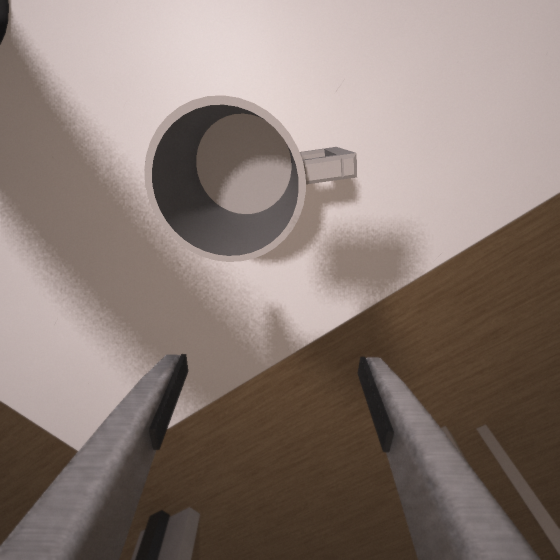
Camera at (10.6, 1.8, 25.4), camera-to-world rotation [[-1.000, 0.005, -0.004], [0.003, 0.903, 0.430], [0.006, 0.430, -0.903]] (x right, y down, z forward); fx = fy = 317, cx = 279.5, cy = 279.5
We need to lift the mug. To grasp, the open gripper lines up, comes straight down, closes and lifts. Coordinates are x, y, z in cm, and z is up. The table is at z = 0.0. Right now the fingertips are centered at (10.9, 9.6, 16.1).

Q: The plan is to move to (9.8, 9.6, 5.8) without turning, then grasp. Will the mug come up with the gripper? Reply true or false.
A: false

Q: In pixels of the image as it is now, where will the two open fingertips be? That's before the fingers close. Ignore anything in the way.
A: (243, 258) and (338, 260)

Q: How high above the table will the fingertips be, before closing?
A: 5.8 cm

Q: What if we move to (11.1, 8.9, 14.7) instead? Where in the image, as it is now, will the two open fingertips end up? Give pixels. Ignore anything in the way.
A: (187, 323) and (345, 326)

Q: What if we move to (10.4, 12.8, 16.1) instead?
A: (209, 421) and (361, 423)
